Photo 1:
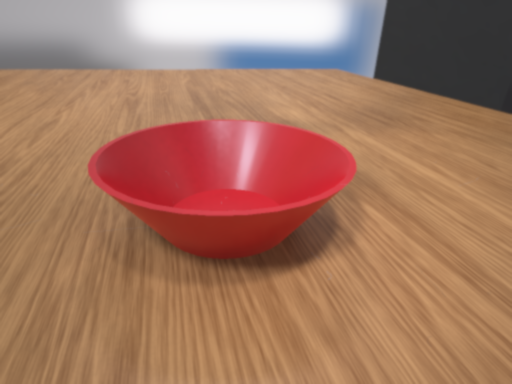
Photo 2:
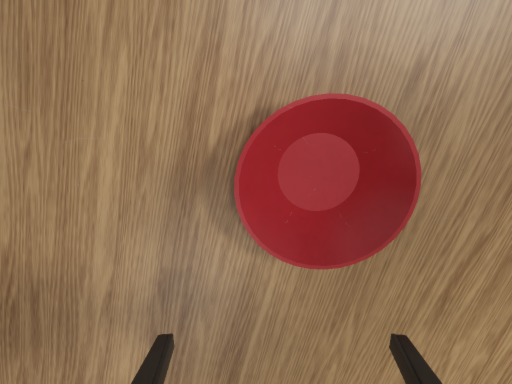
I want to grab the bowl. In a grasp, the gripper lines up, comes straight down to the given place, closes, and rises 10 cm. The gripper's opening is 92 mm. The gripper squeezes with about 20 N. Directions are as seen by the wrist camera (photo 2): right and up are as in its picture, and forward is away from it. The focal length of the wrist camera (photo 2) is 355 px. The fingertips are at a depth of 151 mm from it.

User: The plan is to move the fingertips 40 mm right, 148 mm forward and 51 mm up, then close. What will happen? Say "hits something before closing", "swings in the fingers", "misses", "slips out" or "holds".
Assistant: hits something before closing
